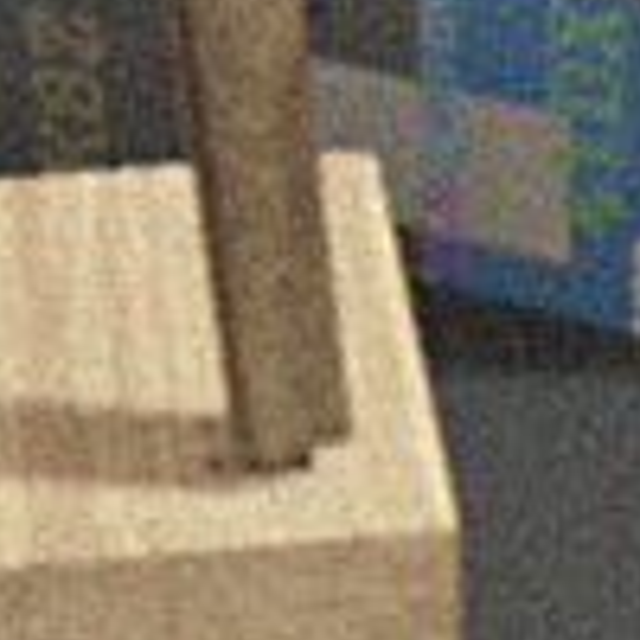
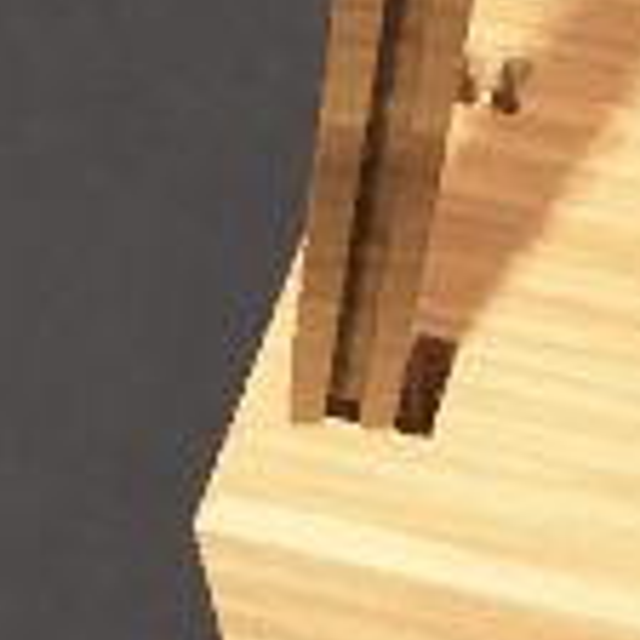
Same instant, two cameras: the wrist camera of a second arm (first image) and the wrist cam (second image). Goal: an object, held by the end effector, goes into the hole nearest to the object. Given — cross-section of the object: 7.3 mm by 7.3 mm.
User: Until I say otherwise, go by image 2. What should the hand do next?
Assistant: Swing the object's upper end 9.1° left, pivoting on its leading end. Roll it 15.2° clockwise, as seen from its upper end. Shift the object 3.4 mm right and 1.4 mm away from the camera. Then guide it straight in.
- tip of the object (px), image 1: [291, 434]
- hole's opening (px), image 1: [253, 441]
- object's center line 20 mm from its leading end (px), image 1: [256, 181]
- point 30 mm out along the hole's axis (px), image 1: [233, 82]
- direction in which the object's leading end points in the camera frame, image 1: [0.10, 0.86, 0.50]
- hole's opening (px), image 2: [389, 378]
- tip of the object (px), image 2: [342, 385]
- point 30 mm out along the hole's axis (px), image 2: [362, 119]
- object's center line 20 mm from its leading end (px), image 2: [368, 214]
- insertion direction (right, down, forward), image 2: [0.02, 0.66, 0.75]
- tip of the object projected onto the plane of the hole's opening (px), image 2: [344, 401]
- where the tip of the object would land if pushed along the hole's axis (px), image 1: [292, 458]
